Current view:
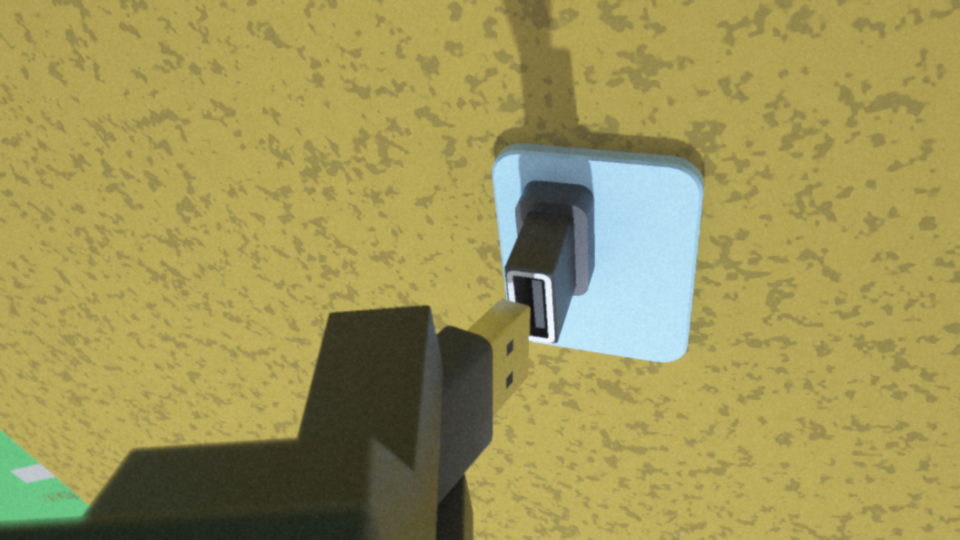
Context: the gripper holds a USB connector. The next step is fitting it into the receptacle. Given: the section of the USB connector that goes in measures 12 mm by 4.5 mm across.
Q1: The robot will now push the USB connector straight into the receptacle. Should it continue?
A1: Not yet. Swing the USB connector's back end 16.1 deg to the right and 9.1 deg away from the viewer, pivoting on its tip. Shift the USB connector 0.6 mm to the right and 1.0 mm away from the viewer. Then slide it straight in.
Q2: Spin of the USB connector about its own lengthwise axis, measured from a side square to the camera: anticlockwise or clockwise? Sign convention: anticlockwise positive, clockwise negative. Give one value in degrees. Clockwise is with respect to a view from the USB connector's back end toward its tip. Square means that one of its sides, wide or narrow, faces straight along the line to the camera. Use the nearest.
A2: 34.5
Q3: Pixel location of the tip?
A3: (515, 337)
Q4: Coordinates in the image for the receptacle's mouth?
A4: (531, 307)
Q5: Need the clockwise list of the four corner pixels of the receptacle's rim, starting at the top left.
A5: (512, 274), (545, 279), (549, 339), (518, 334)
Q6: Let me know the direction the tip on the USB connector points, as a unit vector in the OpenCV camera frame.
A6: [0.52, -0.43, 0.74]
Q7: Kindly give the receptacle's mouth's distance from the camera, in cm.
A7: 11.5 cm
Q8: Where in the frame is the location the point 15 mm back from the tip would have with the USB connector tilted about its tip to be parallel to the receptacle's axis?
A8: (483, 423)
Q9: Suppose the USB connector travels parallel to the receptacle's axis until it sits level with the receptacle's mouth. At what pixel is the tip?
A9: (529, 302)
